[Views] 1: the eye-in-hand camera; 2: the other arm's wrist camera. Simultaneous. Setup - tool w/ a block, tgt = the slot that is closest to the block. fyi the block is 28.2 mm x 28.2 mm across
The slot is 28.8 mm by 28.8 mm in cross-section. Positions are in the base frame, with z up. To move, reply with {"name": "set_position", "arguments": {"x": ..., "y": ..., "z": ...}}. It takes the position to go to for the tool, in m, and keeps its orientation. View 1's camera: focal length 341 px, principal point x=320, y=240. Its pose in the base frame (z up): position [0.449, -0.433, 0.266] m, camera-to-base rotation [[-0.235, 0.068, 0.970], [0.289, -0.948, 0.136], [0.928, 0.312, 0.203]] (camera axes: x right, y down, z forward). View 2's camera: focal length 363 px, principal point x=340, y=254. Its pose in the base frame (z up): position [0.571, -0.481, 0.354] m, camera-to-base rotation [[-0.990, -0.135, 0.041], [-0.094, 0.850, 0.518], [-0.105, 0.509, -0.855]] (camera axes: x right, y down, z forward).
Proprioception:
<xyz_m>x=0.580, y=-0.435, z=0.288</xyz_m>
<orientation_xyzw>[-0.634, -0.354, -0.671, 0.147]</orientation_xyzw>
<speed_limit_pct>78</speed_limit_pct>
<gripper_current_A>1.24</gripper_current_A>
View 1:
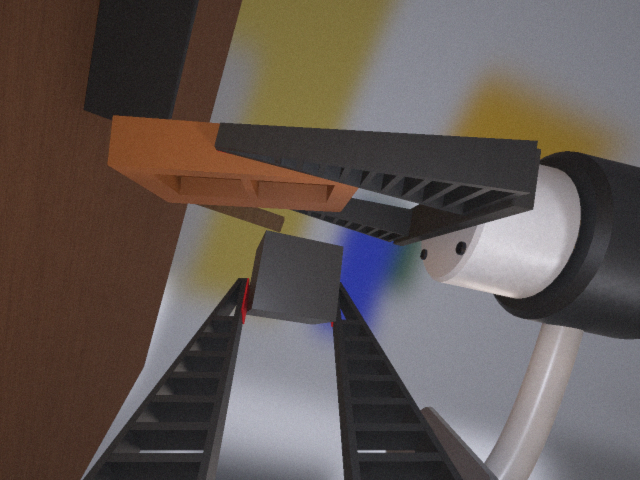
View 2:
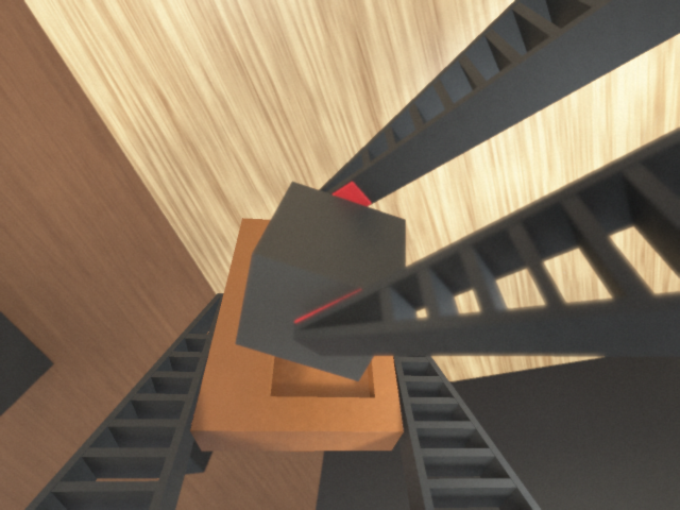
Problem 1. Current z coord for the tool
0.288
